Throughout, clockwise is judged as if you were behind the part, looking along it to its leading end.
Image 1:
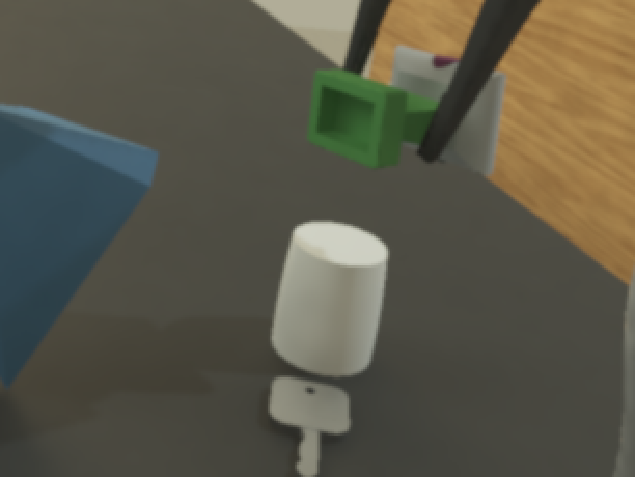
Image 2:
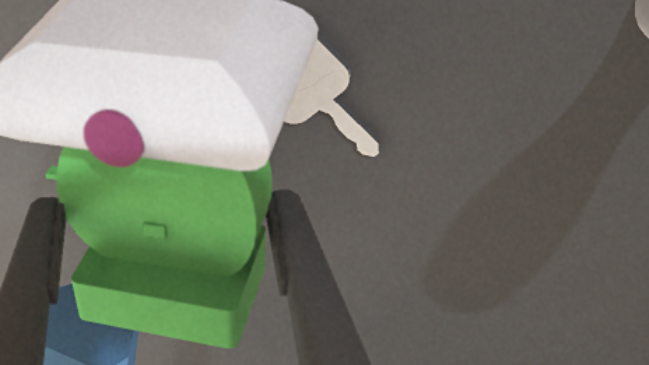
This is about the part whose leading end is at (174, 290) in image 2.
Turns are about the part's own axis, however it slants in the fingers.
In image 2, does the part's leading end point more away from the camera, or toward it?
Away
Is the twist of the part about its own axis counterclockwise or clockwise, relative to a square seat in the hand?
Clockwise
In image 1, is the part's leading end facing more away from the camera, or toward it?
Toward
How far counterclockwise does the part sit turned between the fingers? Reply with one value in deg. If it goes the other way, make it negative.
-20
